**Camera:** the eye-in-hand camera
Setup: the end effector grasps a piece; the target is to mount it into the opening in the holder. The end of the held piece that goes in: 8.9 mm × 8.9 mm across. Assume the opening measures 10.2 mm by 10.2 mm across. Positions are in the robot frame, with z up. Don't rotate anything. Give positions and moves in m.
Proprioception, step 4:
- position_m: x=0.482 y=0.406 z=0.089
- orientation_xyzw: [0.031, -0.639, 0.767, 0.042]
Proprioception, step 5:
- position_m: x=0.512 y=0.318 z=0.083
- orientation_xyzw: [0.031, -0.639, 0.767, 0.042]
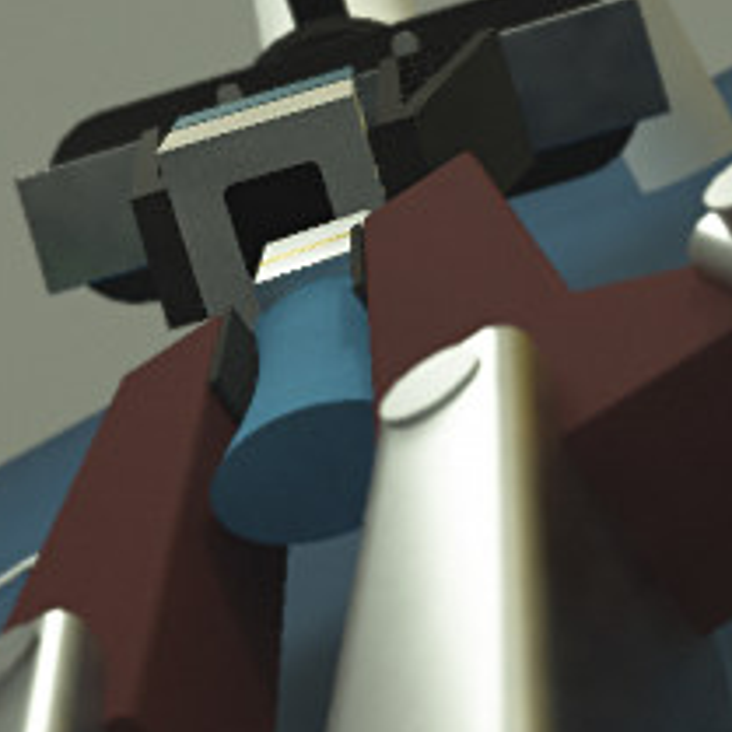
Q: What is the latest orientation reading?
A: [0.031, -0.639, 0.767, 0.042]
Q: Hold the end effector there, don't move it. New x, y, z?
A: x=0.512 y=0.318 z=0.083
